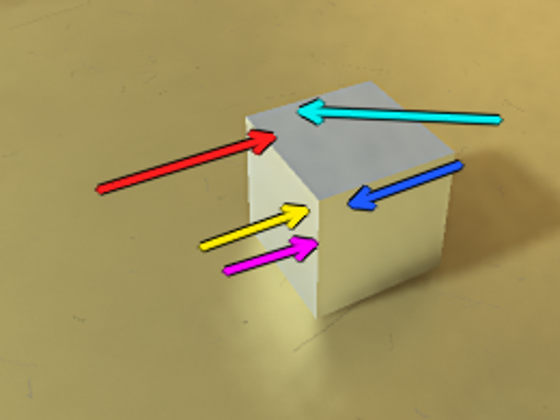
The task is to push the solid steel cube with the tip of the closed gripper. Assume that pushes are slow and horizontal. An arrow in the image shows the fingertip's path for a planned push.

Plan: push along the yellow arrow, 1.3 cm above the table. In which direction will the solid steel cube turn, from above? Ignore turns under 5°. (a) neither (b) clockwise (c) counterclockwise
b
